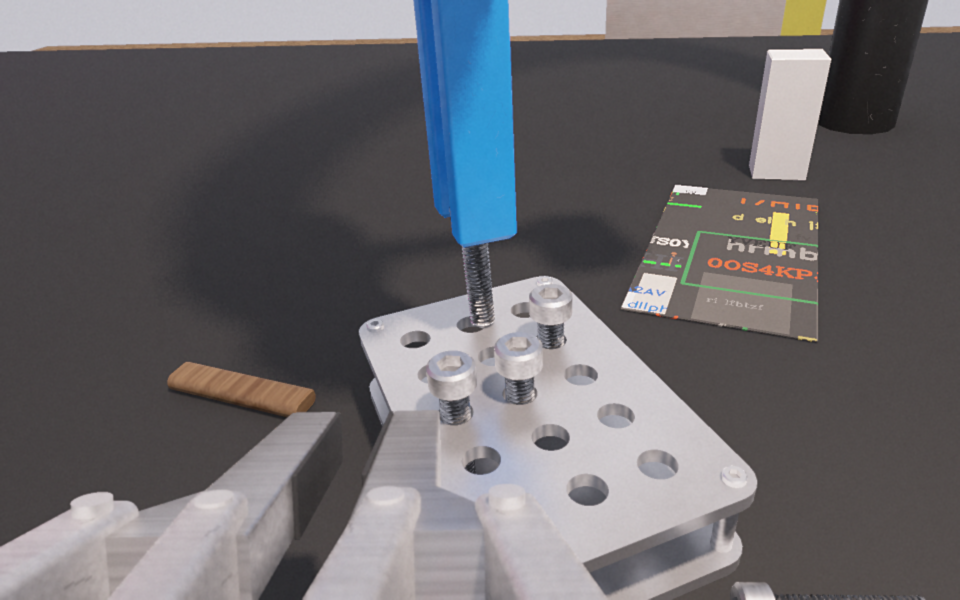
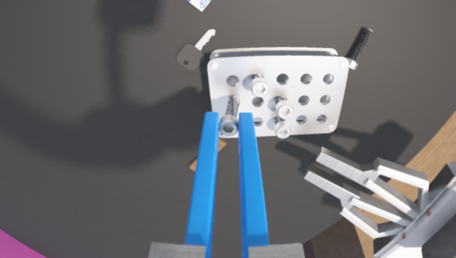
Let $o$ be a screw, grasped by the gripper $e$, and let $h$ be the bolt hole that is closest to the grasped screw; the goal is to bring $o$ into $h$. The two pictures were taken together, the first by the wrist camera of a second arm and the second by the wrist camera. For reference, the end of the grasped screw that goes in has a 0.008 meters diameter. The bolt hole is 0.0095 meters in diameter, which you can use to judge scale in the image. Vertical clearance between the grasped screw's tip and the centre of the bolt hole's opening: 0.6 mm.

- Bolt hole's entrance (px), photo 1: (471,324)
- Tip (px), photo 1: (482,320)
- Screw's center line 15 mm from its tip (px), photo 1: (478,277)
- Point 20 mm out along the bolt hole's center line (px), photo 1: (467,268)
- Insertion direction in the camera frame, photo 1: [0.06, 0.85, 0.53]
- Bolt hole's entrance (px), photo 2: (233,103)
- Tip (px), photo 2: (234,99)
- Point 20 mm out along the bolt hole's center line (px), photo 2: (234,117)
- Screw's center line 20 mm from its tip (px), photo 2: (231,112)
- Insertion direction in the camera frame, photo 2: [0.01, -0.58, 0.81]
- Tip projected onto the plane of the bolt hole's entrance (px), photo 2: (234,98)
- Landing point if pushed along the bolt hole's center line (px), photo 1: (482,322)

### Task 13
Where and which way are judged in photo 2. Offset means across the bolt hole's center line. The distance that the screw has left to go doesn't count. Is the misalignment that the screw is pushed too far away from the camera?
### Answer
No

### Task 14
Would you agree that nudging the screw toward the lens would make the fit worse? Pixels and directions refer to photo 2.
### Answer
Yes

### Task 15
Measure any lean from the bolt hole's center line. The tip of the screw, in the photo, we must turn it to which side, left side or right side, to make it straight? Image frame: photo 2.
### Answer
left

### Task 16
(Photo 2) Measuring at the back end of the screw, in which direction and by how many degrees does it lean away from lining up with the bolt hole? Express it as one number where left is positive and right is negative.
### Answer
+7°

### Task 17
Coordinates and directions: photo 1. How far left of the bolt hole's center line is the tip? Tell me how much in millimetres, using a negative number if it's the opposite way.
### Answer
-4

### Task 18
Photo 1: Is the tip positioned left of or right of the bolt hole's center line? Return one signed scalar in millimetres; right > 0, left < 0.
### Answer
4
